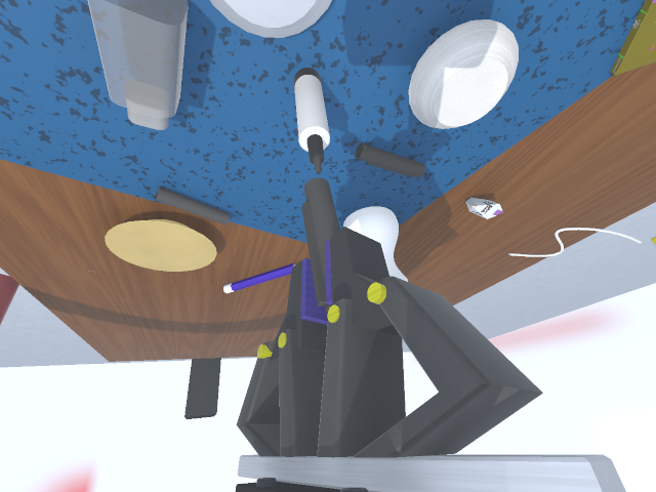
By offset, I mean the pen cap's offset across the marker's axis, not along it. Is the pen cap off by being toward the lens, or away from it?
Away from the lens, 2 mm.
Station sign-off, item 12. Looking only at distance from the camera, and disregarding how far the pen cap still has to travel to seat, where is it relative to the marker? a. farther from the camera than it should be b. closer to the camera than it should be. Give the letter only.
a
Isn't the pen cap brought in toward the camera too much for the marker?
No
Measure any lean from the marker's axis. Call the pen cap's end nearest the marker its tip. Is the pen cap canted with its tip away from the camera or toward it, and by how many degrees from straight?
Tip away from the camera, 2.6°
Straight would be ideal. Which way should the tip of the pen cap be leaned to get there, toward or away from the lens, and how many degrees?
Toward the lens, 2.6°
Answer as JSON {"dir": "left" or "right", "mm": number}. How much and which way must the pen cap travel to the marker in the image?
{"dir": "right", "mm": 2}
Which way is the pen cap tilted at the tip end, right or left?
Left
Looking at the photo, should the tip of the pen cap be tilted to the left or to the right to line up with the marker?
To the right.
